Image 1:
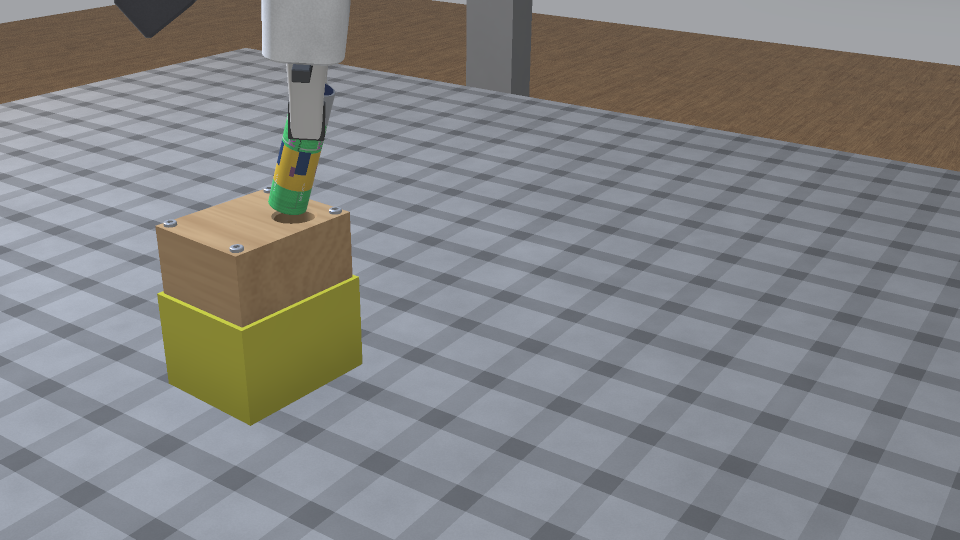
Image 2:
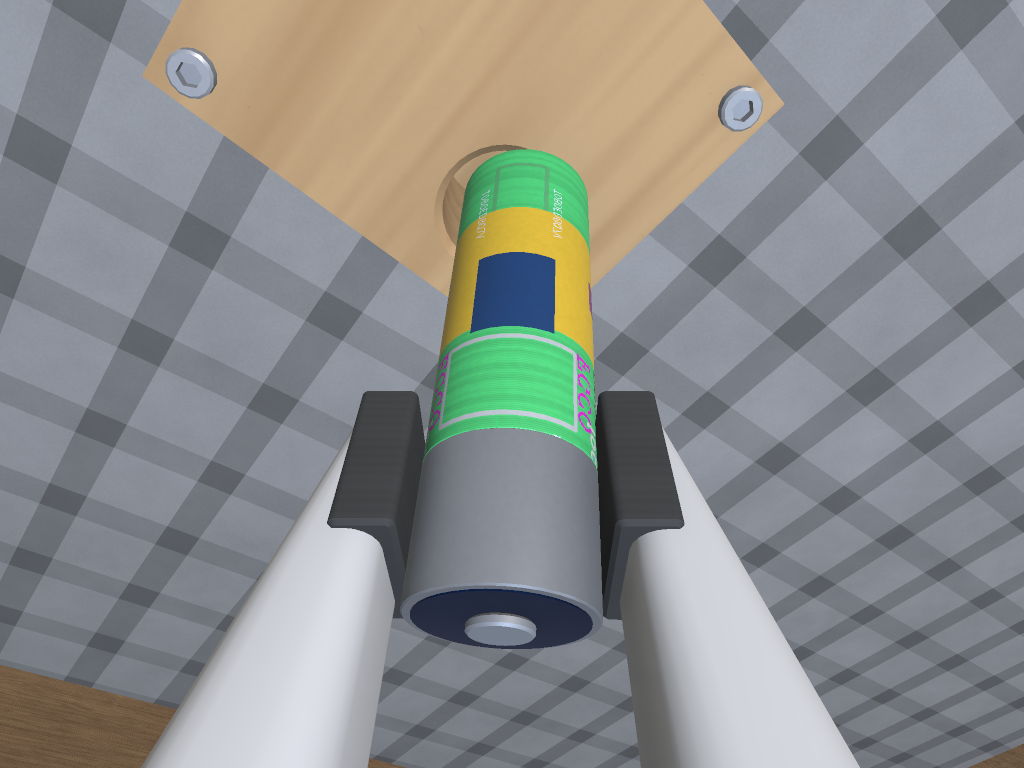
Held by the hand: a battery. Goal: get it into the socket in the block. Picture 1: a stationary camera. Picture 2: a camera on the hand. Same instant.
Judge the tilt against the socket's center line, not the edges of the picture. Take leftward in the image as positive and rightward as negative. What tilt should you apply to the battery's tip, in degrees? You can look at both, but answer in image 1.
-15°
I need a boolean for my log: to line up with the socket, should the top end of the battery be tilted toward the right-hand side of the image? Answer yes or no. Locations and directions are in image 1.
no
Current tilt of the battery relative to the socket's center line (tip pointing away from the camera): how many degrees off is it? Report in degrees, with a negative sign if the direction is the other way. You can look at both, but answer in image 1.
9
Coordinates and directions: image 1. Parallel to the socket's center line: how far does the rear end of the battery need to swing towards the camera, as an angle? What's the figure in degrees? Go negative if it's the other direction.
-9
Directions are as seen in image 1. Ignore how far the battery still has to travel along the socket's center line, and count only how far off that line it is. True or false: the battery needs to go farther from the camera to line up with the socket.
False
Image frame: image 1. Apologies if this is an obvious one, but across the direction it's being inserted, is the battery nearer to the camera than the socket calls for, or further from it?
further
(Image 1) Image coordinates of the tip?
(287, 205)
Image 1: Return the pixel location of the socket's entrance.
(294, 215)
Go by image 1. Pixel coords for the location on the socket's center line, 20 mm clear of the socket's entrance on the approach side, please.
(291, 180)
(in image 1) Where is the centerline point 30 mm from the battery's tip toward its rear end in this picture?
(299, 156)
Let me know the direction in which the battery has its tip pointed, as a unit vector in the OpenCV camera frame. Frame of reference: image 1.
[-0.29, 0.83, 0.48]
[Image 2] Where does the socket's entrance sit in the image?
(503, 215)
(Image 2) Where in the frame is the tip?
(525, 203)
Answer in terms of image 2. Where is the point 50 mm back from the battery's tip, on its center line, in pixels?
(510, 456)
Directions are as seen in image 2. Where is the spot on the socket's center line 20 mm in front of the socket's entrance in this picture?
(510, 265)
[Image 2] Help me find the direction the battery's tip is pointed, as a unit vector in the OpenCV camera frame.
[0.05, -0.79, 0.61]
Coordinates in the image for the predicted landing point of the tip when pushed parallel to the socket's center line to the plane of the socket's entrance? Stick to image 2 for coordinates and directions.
(523, 194)
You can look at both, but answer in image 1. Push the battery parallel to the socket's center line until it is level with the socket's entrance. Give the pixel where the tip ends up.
(287, 213)
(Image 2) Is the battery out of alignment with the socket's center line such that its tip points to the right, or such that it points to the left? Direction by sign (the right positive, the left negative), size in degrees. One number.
9
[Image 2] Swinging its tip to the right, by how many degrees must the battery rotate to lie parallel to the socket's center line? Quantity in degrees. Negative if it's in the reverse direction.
-9
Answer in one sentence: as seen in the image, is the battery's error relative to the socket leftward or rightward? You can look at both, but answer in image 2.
Its error is rightward.
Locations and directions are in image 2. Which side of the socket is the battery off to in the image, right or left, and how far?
Right, 4 mm
